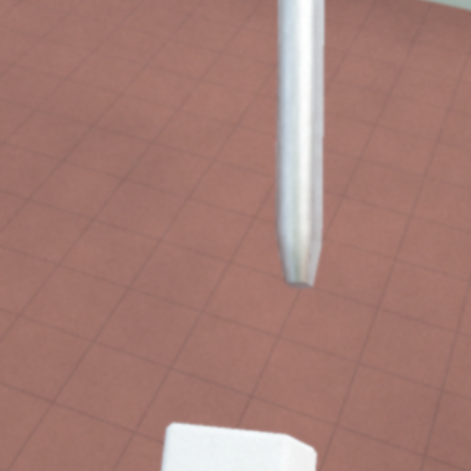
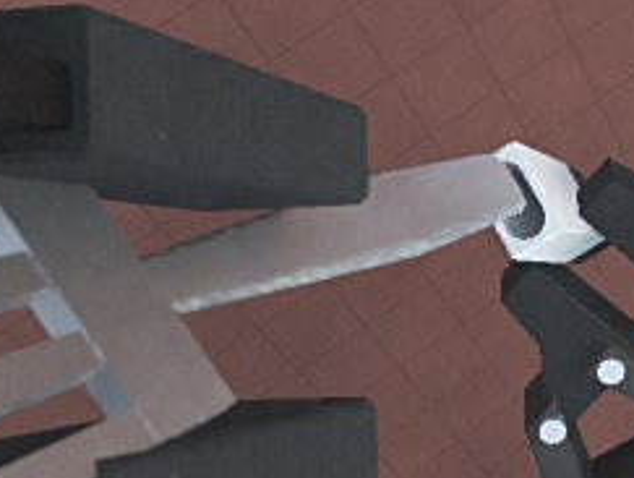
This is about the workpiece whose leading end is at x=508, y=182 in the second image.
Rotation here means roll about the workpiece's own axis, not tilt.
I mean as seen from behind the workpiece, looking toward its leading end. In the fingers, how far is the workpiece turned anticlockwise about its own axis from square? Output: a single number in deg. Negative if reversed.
30.6
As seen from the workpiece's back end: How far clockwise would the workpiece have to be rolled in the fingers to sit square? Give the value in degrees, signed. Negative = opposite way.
30.6
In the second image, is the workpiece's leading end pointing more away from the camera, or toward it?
Away
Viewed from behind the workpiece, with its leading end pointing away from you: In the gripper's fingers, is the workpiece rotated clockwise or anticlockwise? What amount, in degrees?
30.6° anticlockwise
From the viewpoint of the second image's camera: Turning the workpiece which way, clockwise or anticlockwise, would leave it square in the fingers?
Clockwise
